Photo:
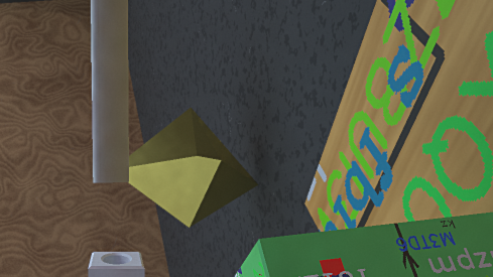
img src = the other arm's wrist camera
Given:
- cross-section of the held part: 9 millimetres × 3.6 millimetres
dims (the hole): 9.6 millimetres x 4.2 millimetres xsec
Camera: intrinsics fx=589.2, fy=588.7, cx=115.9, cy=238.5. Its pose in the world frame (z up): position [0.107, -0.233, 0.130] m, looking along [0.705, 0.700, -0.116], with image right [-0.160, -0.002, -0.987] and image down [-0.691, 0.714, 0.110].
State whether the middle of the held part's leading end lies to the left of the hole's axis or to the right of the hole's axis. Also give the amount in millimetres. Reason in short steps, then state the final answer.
Leading end at x=111, y=182, hole at x=116, y=258
Gap along the axis ≈ 11.7 mm
Pushed straight in, it lands at x=111, y=255
Its miss has a component of 4.7 px to the left
Scale that way ≈ 6.32 px/mm
Offset = 4.7 / 6.32 = 0.7 mm
Answer: left, 0.7 mm

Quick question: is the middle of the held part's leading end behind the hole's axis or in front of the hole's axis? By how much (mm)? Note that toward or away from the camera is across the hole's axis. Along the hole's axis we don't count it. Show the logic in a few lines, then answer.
Leading end at x=111, y=182, hole at x=116, y=258
Gap along the axis ≈ 11.7 mm
Pushed straight in, it lands at x=111, y=255
Its miss has a component of 2.3 px away from the viewer
Scale that way ≈ 1.09 px/mm
Offset = 2.3 / 1.09 = 2.1 mm
Answer: behind, 2.1 mm

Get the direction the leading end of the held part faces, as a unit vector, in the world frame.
[-0.61, 0.79, 0.09]

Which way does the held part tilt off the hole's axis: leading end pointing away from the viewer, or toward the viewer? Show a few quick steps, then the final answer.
If it were straight, the held part would be seen about 87° from end-on
It's seen about 89° from end-on
Its rear end leans 89 - 87 = 2° away from the viewer, so its leading end points toward the viewer
Answer: toward

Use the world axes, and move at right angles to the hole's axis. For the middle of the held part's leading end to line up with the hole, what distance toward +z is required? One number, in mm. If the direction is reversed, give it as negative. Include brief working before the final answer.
Move to the right ≈ 0.7 mm, along [-0.16, 0.00, -0.99]
Move away from the viewer ≈ -2.1 mm, along [0.80, 0.59, -0.13]
z: 0.7 × -0.99 + -2.1 × -0.13 = -0.4 mm
Answer: -0.4

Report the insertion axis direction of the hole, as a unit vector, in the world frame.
[-0.58, 0.81, 0.09]

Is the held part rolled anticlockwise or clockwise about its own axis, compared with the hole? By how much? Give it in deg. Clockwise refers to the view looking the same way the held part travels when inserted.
clockwise, 32°

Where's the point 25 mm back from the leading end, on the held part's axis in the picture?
x=110, y=17

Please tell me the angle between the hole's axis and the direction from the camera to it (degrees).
80°

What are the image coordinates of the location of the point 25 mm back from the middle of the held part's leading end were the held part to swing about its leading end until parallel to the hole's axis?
x=111, y=16

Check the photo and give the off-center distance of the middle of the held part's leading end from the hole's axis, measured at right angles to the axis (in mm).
2.2 mm
